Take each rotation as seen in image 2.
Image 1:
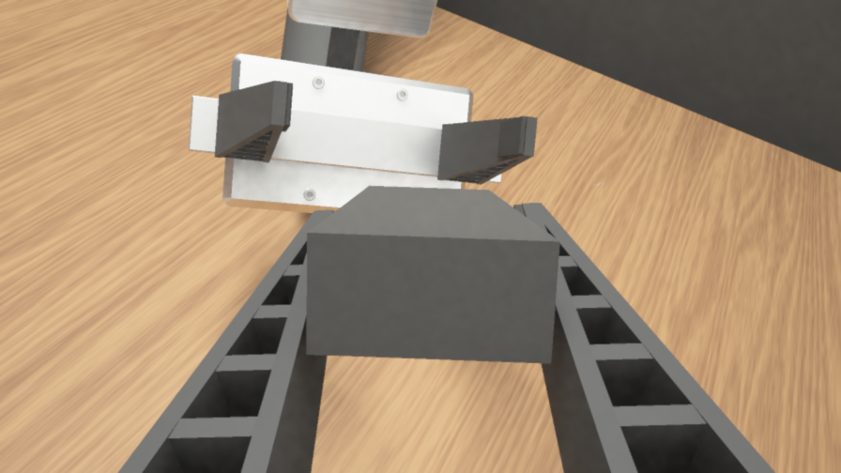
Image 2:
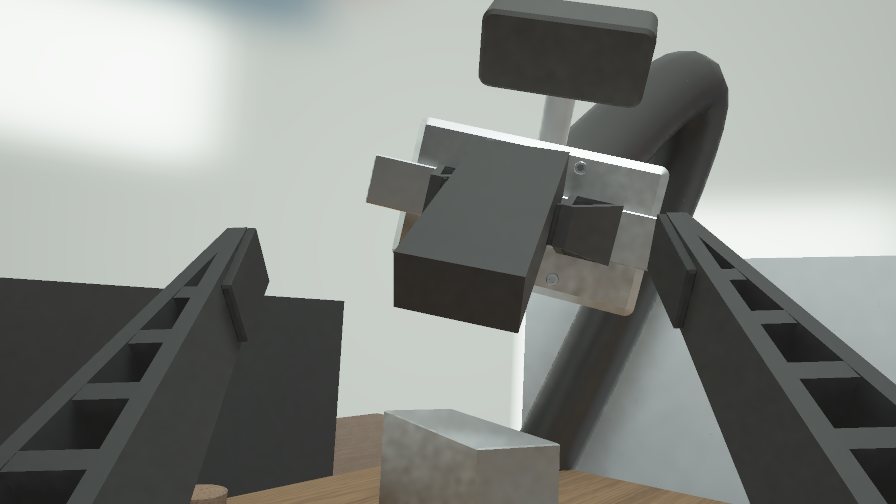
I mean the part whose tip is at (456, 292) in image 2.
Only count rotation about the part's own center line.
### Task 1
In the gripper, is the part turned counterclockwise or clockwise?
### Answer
Counterclockwise
